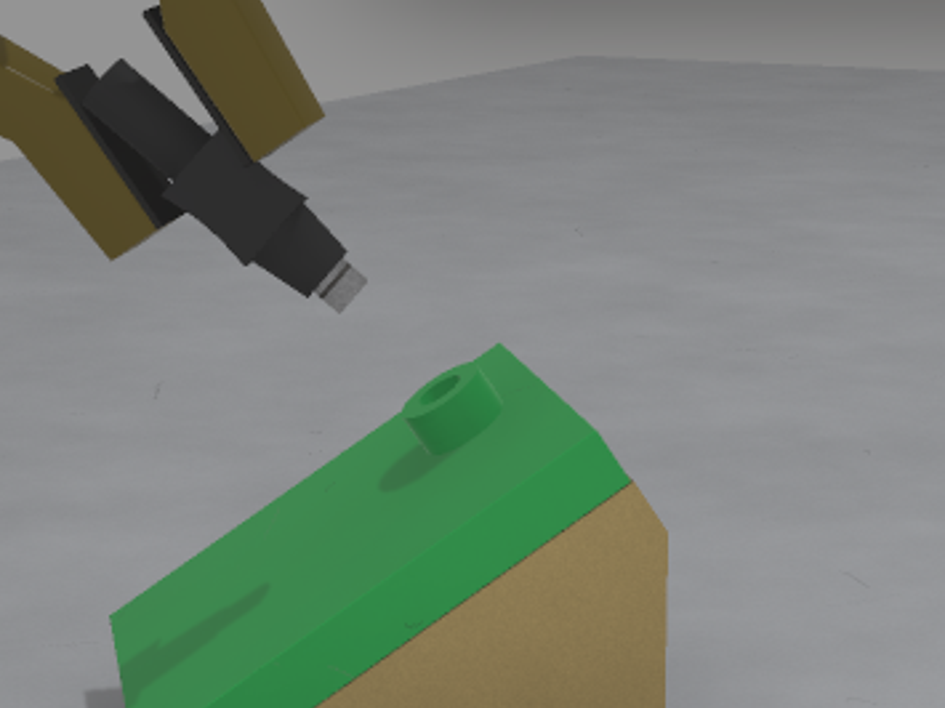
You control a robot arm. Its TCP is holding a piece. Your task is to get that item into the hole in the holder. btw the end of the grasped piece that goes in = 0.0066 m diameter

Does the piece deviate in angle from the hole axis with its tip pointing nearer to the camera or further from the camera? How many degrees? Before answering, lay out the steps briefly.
If it were straight, the piece would be seen about 77° from end-on
It's seen about 89° from end-on
Its rear end leans 89 - 77 = 12° further from the camera, so its tip points nearer to the camera
=> 12 degrees nearer

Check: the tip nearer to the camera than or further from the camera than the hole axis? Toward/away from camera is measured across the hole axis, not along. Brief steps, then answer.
Tip at [354, 297], hole at [439, 390]
Gap along the axis ≈ 20.7 mm
Pushed straight in, it lands at [431, 408]
Its miss has a component of 11.2 px nearer to the camera
Scale that way ≈ 1.91 px/mm
Offset = 11.2 / 1.91 = 5.9 mm
=> nearer

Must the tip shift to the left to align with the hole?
no

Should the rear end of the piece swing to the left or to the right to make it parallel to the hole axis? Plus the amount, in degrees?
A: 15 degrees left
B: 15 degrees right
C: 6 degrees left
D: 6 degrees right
B
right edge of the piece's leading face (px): [368, 280]
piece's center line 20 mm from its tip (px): [248, 206]
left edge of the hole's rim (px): [418, 404]
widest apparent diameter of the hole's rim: 49 px
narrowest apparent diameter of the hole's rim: 14 px
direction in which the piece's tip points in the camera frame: [0.75, 0.64, 0.16]
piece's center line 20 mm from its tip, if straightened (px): [275, 184]
